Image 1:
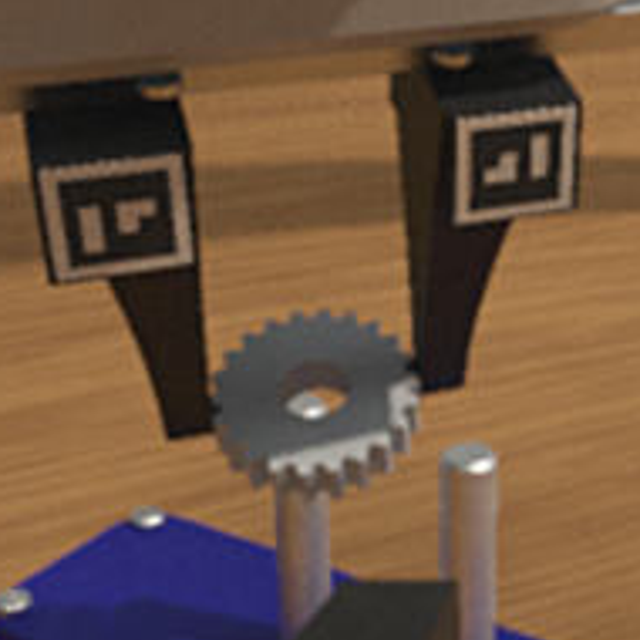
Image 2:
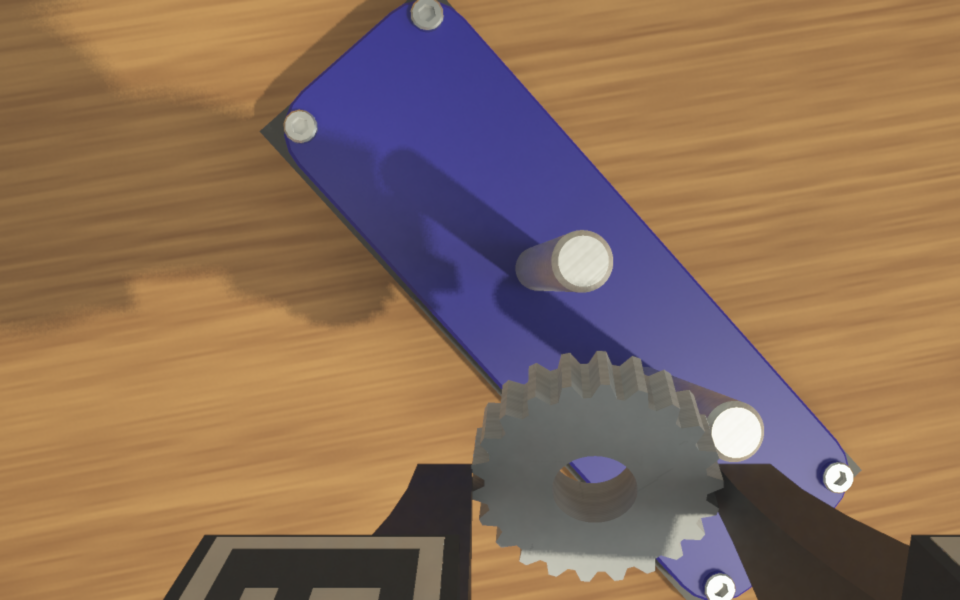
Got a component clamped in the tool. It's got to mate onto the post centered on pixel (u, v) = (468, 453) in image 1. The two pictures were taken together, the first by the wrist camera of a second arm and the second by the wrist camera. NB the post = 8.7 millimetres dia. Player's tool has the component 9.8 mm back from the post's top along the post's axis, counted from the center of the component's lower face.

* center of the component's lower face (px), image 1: (318, 417)
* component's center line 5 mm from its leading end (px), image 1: (315, 396)
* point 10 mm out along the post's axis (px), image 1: (469, 395)
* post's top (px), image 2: (736, 432)
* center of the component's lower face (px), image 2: (591, 451)
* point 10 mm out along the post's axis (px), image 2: (767, 447)
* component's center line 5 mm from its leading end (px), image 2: (593, 477)
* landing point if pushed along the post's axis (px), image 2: (576, 436)
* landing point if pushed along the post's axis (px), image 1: (320, 475)
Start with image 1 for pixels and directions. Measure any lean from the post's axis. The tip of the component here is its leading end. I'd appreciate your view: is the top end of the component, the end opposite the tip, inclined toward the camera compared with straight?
Yes
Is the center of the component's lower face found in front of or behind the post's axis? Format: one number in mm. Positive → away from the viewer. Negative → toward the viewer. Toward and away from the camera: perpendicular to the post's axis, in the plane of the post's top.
-5.1
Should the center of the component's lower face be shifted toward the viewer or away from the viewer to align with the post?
away
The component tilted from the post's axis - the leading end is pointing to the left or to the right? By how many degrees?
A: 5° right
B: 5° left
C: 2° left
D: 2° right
D
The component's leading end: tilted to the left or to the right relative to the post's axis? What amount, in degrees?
right, 2°
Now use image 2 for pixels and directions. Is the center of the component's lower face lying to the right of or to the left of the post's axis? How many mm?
left, 22.6 mm
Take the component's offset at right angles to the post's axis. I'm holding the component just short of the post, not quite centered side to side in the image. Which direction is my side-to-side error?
Leftward.
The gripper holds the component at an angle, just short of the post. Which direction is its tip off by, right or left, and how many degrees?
Right, 8 degrees
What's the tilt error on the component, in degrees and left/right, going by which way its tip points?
8° right
